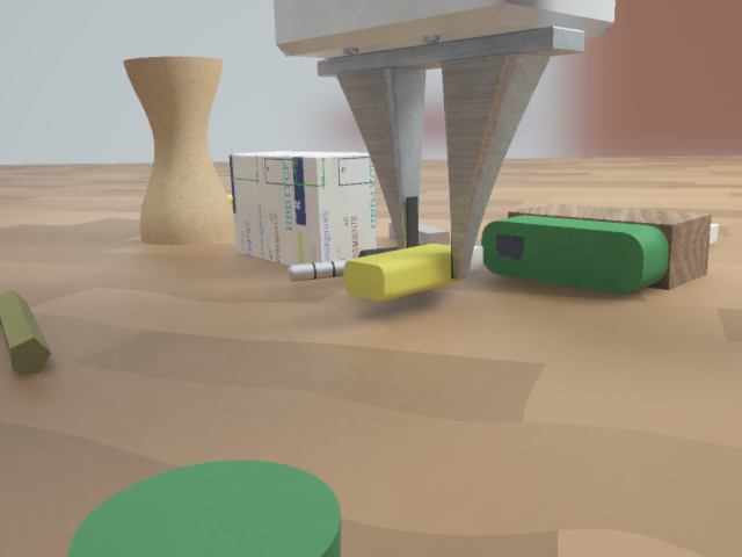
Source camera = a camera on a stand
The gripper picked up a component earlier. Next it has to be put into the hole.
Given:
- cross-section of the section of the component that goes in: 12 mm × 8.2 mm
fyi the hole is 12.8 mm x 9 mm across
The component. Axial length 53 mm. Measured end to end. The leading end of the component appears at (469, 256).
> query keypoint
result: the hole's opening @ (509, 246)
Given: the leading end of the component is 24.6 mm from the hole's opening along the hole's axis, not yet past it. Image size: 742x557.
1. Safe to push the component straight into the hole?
Yes. It's lined up and straight, so push it straight in.

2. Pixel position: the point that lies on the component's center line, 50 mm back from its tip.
(370, 278)

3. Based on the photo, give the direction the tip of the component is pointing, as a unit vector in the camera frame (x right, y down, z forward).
[0.72, -0.16, 0.67]
